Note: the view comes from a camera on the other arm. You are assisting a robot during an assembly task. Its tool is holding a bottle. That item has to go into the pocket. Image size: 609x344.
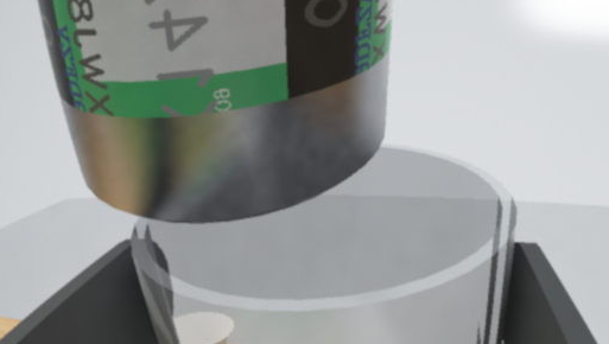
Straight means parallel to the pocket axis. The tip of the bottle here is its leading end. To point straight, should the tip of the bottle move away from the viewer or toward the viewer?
toward
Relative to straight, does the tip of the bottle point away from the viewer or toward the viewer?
away
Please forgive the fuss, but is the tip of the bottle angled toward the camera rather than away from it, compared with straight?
No
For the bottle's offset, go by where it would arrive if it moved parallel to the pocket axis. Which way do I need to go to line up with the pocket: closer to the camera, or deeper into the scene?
Closer to the camera.
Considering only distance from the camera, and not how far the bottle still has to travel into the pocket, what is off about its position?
It is too far from the camera
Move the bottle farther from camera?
No
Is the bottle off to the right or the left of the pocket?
It's off to the left.
